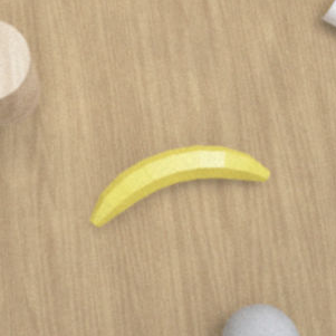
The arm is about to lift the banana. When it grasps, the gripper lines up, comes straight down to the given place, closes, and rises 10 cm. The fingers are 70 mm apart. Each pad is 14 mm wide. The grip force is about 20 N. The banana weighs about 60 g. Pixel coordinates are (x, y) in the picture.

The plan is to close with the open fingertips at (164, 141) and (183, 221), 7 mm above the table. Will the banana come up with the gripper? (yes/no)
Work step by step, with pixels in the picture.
Way in: clear.
The fingers overlap it by 18 mm from their tips.
Width at the pads: 29 mm
Once gripped, the pads press on it about 5° from head-on.
Weight: about 60 g
Center of mass: (175, 174), 7 mm horizontally from the middle of where it's gripped
The pads can hold that.
Answer: yes
